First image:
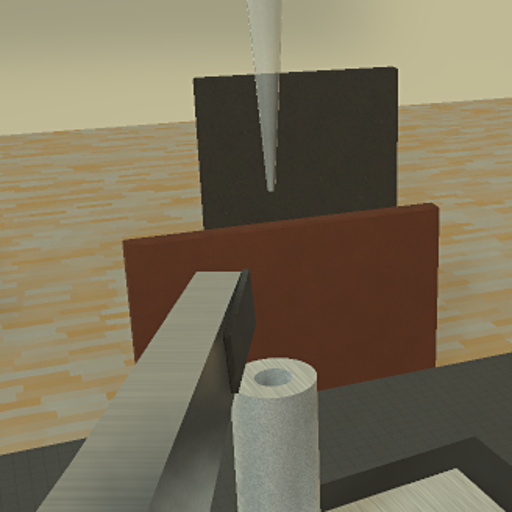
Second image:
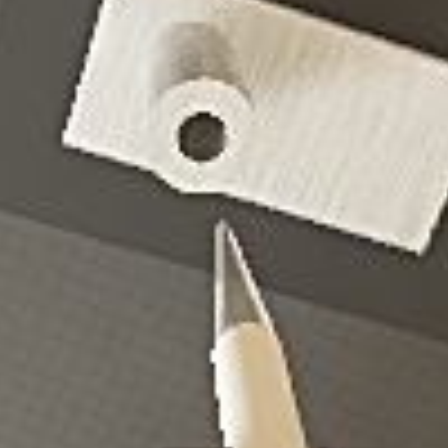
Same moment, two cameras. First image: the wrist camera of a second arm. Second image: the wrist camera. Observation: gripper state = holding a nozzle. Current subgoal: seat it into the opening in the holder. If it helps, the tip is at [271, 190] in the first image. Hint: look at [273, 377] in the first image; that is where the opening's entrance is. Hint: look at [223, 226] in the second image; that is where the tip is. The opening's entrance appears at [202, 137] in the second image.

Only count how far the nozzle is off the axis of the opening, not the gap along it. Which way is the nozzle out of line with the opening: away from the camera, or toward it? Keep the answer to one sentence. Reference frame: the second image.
It is out of line away from the camera.
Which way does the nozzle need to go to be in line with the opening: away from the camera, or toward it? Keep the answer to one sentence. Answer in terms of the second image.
It needs to go toward the camera.
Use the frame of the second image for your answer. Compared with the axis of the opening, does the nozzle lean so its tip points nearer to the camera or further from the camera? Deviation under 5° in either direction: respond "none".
none
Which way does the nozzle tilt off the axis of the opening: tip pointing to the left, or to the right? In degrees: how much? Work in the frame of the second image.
0°
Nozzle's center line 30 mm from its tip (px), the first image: [266, 58]
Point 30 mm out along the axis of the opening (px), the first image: [268, 264]
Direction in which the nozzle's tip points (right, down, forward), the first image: [-0.03, 0.93, 0.37]
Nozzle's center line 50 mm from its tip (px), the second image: [250, 368]
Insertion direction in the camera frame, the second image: [0.00, -0.48, 0.88]
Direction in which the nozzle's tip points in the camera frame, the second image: [0.00, -0.49, 0.87]
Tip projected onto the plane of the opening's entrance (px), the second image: [207, 142]
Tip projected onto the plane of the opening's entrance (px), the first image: [279, 377]
